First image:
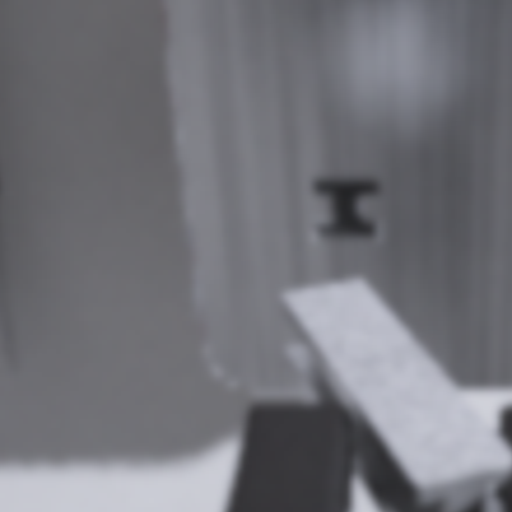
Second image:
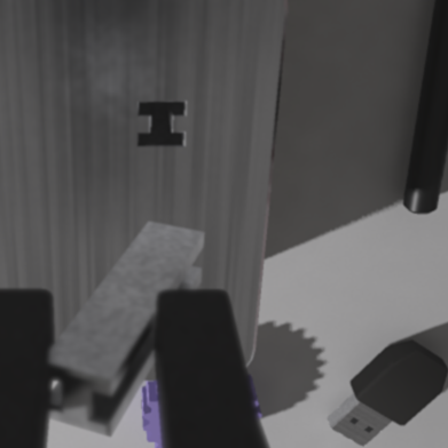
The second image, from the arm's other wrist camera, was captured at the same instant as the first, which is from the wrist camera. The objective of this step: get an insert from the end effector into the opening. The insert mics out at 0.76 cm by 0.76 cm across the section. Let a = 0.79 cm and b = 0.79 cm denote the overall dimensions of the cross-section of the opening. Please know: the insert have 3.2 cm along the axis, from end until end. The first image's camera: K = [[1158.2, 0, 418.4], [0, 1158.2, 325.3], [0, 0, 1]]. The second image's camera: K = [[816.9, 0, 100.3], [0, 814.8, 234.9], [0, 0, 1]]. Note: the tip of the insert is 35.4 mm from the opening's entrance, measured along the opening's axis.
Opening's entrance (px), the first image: (346, 210)
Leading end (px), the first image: (322, 321)
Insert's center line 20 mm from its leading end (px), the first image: (402, 429)
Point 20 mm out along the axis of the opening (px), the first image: (335, 285)
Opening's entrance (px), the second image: (161, 124)
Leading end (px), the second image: (176, 250)
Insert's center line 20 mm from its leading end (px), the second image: (119, 334)
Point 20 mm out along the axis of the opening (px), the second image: (169, 173)
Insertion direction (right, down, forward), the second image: [0.01, -0.48, 0.88]
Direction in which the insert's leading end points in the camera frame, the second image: [0.39, -0.46, 0.79]
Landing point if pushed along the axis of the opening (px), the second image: (160, 146)
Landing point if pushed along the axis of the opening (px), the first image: (345, 179)
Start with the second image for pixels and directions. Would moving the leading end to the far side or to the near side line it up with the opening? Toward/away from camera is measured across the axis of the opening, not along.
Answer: Near side
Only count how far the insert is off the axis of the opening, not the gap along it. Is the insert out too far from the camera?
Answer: Yes
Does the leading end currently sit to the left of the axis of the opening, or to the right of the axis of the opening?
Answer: Left
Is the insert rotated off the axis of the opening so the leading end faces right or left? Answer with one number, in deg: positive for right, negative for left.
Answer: 23
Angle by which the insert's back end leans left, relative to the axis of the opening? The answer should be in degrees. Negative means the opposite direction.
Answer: 23
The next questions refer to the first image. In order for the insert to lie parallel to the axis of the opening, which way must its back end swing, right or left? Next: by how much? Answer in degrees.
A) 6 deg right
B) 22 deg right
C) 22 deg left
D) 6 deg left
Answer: C
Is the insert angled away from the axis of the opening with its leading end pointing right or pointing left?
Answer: Left
